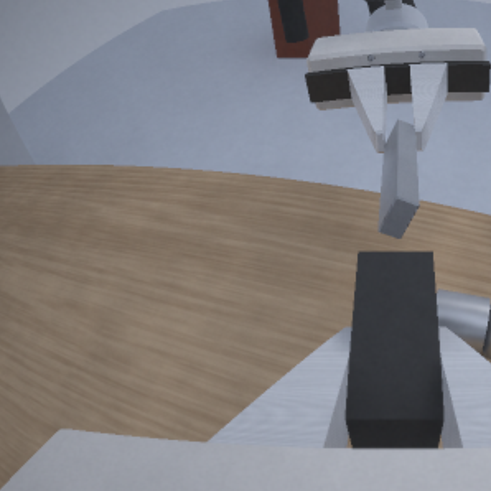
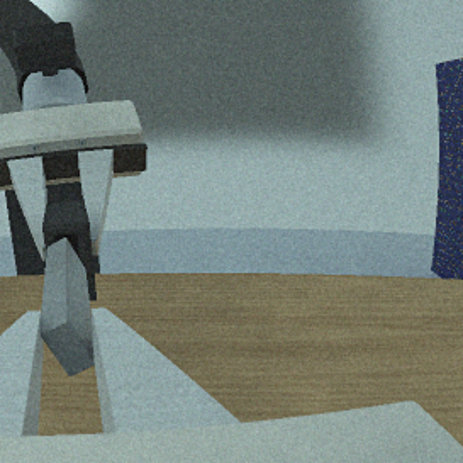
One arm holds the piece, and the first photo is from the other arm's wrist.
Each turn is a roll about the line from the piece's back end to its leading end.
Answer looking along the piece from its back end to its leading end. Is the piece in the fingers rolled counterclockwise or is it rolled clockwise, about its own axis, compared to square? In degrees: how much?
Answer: counterclockwise, 28°
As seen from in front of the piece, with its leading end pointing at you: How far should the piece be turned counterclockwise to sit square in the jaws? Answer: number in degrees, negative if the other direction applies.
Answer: 28
